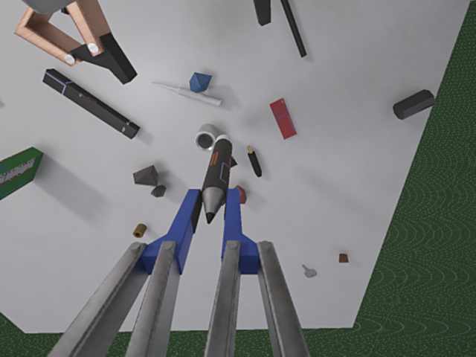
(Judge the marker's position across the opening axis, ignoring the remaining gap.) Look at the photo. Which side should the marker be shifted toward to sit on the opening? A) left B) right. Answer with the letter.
A
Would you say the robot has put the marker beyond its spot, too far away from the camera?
No
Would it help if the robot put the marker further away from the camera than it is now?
Yes
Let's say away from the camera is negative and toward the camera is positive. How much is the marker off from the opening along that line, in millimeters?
+18.2 mm
